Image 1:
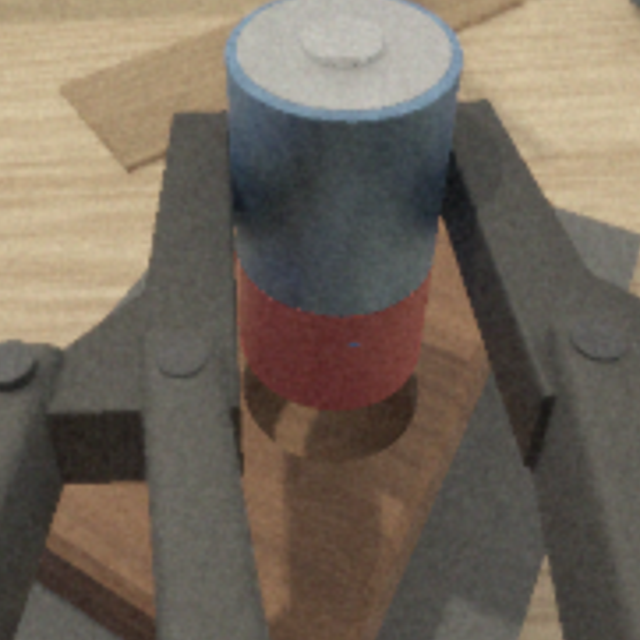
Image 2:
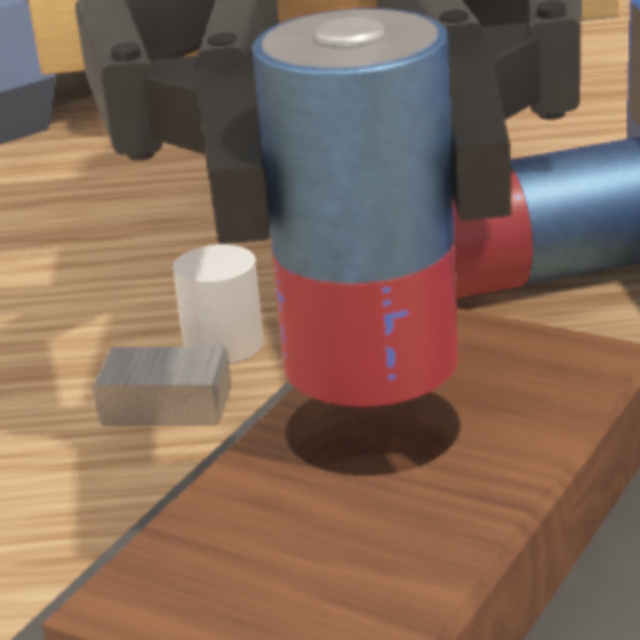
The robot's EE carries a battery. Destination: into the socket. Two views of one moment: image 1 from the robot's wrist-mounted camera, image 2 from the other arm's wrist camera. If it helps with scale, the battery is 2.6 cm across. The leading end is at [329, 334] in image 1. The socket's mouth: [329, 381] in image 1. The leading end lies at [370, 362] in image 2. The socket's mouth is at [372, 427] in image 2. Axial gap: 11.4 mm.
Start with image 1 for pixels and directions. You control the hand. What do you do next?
It's lined up and straight, so push it straight in.
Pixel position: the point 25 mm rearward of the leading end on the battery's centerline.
[334, 209]
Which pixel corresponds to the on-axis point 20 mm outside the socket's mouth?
[333, 295]
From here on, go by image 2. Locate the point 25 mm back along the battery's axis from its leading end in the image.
[360, 208]
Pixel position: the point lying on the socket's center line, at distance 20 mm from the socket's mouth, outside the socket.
[364, 311]
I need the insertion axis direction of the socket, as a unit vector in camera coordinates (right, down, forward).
[0.08, 0.86, 0.50]
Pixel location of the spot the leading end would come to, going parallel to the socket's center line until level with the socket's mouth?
[374, 427]
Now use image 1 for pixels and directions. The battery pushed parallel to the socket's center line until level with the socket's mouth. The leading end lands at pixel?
[327, 381]
